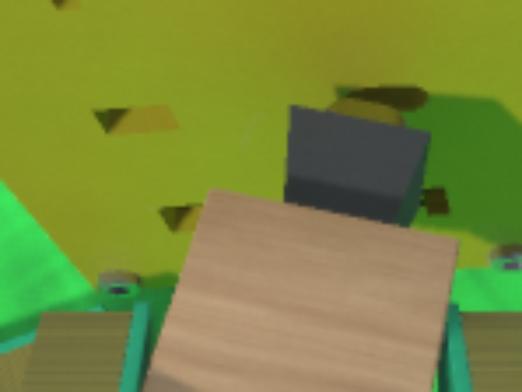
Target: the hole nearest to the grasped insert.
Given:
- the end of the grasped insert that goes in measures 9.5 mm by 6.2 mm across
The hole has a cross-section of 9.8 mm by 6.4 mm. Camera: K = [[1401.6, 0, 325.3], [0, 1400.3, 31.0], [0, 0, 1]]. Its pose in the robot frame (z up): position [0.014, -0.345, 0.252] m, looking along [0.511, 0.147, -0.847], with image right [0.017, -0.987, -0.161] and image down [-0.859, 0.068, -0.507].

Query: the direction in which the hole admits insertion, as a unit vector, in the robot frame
[1.00, 0.02, 0.00]
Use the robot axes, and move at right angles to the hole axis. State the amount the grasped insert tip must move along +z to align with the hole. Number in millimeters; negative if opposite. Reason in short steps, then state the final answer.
Move right ≈ 2.3 mm, along [0.02, -0.99, -0.12]
Move farther from the camera ≈ 0.5 mm, along [0.00, 0.12, -0.99]
z: 2.3 × -0.12 + 0.5 × -0.99 = -0.8 mm
=> -0.8
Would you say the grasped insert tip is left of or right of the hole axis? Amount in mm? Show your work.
Tip at [366, 117], hole at [386, 100]
Gap along the axis ≈ 2.5 mm
Pushed straight in, it lands at [366, 98]
Its miss has a component of 20.1 px left
Scale that way ≈ 8.66 px/mm
Offset = 20.1 / 8.66 = 2.3 mm
=> Left, 2.3 mm
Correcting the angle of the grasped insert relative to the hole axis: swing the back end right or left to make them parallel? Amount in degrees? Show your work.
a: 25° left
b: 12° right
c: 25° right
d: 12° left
Tip at [366, 117]
30 mm back along its center line: [307, 347]
If it were straight, that would be at [372, 374]
The difference has a component of 62.9 px left
At about 9.79 px/mm, that's 62.9 / 9.79 = 6.4 mm
Its back end leans asin(6.4 / 30) = 12° that way, so its tip points right
=> b
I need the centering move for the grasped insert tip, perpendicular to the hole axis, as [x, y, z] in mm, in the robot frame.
[0.1, -2.2, -0.8]
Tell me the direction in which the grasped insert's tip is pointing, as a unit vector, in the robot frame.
[0.96, -0.17, -0.21]
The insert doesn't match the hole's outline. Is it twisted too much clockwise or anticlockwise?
clockwise
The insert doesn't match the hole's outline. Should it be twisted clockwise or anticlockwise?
anticlockwise
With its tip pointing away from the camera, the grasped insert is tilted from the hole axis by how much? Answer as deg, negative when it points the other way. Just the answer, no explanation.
11
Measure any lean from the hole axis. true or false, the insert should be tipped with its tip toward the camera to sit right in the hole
true
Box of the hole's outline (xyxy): [344, 85, 428, 113]
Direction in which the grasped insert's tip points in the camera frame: [0.22, -0.73, 0.64]
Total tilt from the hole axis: 16°
